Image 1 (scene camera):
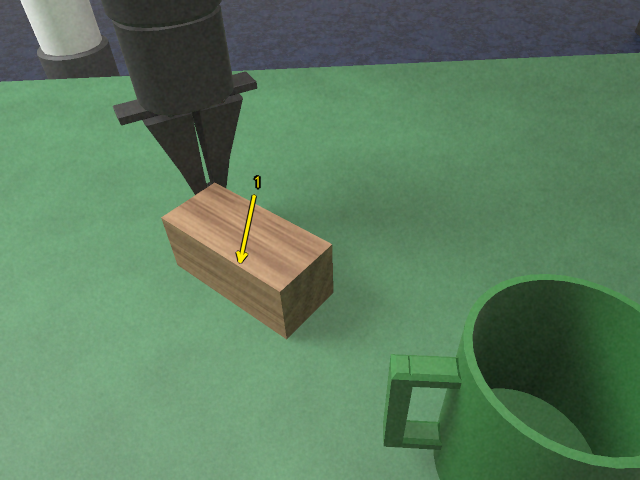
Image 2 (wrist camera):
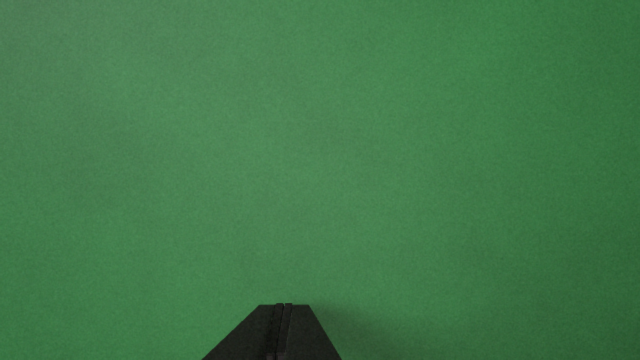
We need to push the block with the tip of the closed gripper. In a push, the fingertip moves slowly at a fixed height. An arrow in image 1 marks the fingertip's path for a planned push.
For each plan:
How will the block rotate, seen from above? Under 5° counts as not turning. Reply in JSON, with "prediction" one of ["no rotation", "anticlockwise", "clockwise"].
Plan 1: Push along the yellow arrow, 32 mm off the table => {"prediction": "anticlockwise"}
